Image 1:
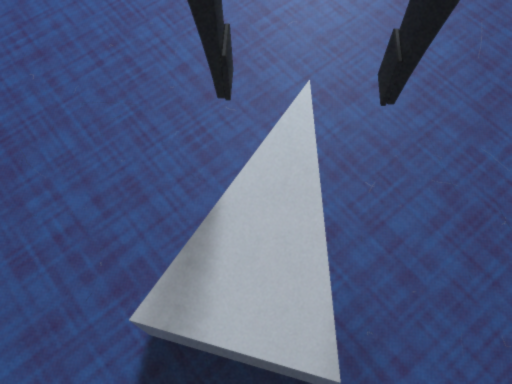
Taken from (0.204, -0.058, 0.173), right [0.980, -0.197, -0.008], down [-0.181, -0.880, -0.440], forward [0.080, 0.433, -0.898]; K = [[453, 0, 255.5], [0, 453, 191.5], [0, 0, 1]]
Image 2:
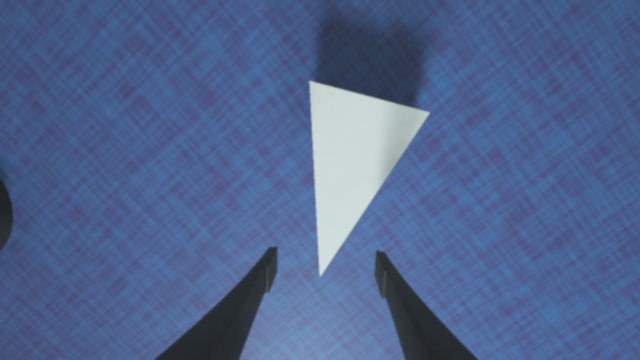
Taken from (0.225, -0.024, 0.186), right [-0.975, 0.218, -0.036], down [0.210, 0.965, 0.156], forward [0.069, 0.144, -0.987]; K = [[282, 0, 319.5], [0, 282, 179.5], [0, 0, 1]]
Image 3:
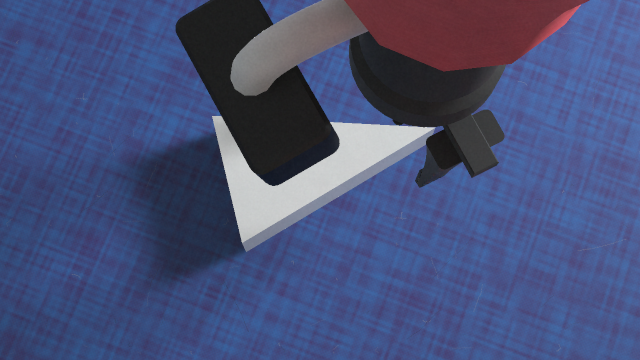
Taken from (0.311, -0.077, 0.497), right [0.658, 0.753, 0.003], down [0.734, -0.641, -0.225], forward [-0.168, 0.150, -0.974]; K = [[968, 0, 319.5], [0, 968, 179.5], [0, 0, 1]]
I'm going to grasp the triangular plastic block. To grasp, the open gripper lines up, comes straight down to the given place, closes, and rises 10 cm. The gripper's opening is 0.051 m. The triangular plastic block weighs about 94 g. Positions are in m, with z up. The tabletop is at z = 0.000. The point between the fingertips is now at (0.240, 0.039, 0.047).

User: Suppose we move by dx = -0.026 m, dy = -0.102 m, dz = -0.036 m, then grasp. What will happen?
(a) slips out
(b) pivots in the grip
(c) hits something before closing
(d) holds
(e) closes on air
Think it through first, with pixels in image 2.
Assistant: Open fingertips: (289, 66) and (375, 68)
Their height above the table: 0.011 m
Way in: clear.
Between the pads: nothing. They close 0.004 m to the side of it.
Answer: e
